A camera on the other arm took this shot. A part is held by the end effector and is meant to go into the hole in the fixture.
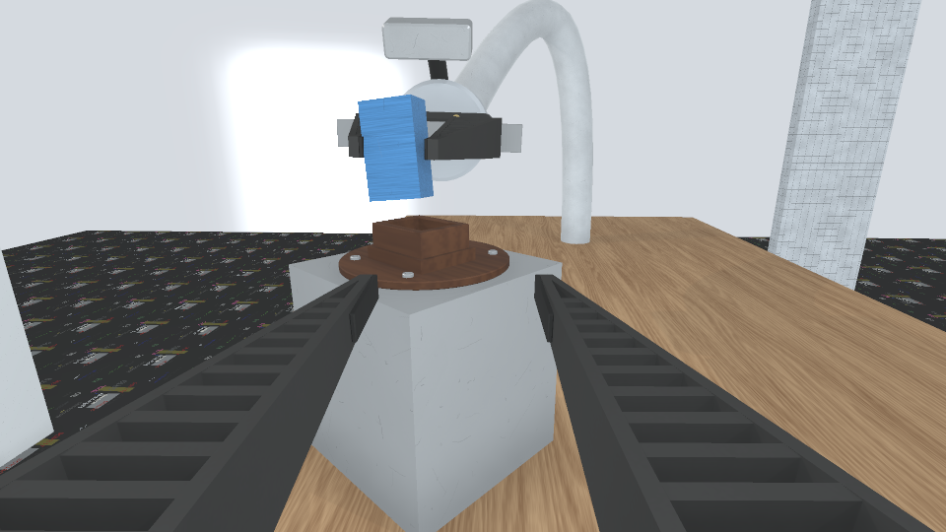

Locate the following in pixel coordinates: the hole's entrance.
(419, 223)
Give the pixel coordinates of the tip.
(402, 198)
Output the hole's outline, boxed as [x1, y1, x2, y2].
[385, 216, 455, 230]
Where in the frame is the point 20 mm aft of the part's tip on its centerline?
(397, 152)
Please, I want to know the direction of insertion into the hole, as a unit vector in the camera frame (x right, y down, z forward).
[0.00, 0.96, 0.28]
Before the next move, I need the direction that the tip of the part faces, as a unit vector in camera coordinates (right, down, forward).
[0.08, 0.98, 0.18]
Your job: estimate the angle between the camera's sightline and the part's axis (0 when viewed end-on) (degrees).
88
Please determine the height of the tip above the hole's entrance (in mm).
12.7
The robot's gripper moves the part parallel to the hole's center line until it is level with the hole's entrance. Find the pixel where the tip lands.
(403, 226)
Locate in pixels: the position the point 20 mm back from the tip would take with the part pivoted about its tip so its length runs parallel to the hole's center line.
(400, 152)
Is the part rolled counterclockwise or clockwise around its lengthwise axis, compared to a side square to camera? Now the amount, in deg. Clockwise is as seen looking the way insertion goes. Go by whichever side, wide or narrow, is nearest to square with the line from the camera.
23 deg clockwise
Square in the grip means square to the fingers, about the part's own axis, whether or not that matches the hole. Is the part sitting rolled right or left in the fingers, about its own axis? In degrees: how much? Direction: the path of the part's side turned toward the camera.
12 deg left
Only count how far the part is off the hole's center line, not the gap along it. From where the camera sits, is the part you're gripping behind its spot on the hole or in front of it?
In front
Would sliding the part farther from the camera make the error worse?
No
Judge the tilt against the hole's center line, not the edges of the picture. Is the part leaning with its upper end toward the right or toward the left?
Its upper end is leaning toward the left.
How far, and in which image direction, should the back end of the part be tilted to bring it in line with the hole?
3° to the right
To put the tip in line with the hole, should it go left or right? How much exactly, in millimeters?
7.5 mm right
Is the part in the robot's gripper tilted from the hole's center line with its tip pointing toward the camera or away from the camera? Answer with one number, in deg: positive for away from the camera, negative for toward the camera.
-6
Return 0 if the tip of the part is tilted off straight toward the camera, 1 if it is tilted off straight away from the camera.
0
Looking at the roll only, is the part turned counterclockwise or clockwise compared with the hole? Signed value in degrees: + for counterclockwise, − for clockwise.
30
